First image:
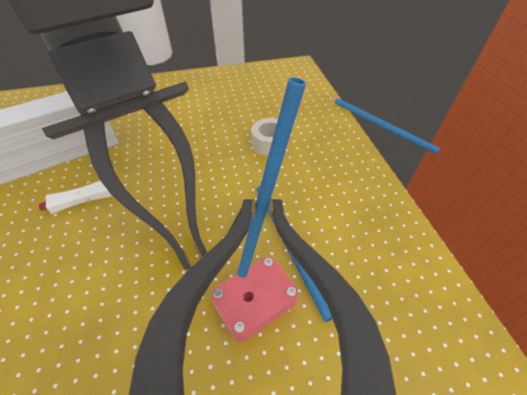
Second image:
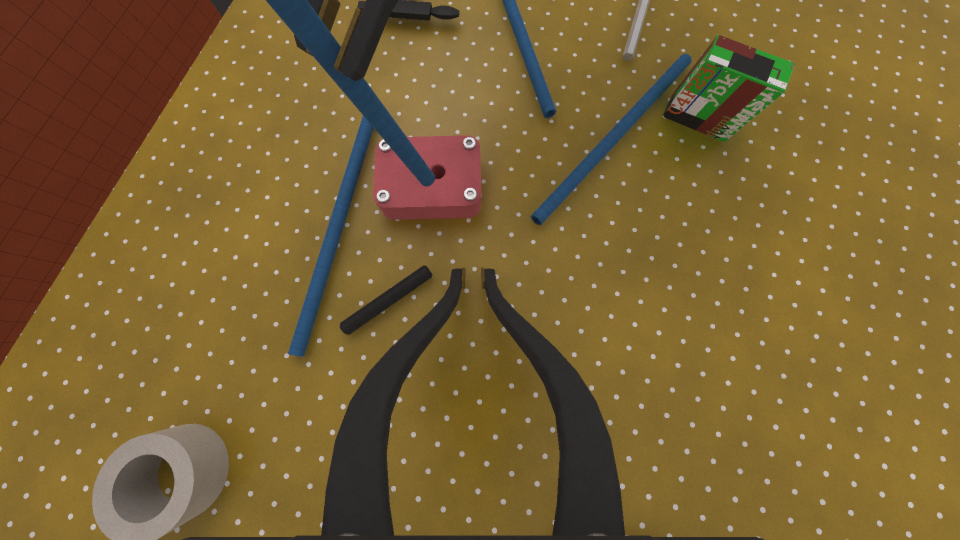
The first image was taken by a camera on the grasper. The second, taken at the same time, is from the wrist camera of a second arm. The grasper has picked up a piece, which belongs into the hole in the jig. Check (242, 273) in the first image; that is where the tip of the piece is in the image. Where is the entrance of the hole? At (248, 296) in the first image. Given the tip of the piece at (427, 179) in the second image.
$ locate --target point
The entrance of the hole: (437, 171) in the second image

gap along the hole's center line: 13.1 mm
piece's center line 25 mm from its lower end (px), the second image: (402, 147)
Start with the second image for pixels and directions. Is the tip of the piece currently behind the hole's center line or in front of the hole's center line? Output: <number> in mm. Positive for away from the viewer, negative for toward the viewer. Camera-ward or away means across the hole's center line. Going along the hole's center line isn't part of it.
-10.3
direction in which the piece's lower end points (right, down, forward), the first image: [-0.20, 0.71, 0.68]
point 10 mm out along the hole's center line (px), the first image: (247, 290)
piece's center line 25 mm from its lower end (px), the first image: (248, 251)
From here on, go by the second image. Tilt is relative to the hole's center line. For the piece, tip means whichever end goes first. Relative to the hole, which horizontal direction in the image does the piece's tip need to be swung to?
Left
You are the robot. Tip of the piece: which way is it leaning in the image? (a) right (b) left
a
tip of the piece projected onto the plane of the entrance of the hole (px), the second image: (431, 192)
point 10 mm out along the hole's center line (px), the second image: (435, 160)
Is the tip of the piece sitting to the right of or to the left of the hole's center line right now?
left
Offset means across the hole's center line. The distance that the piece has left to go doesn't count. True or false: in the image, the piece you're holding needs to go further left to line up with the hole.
False
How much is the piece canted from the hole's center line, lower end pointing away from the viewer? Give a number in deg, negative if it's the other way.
-4
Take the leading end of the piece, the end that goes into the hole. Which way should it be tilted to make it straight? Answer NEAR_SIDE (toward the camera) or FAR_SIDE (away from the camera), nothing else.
FAR_SIDE
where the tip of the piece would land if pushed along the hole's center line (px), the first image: (243, 281)
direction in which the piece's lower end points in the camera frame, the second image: [0.25, 0.21, 0.94]
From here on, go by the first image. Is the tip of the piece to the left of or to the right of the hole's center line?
left
